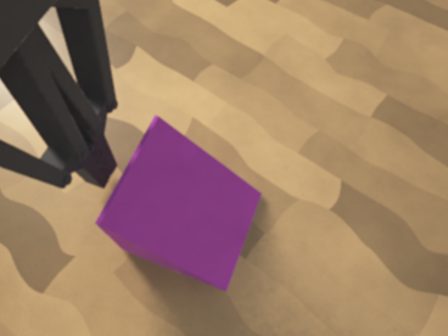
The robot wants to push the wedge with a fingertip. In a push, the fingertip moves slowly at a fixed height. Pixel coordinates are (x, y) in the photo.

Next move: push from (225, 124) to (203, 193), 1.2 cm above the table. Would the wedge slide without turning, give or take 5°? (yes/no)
no
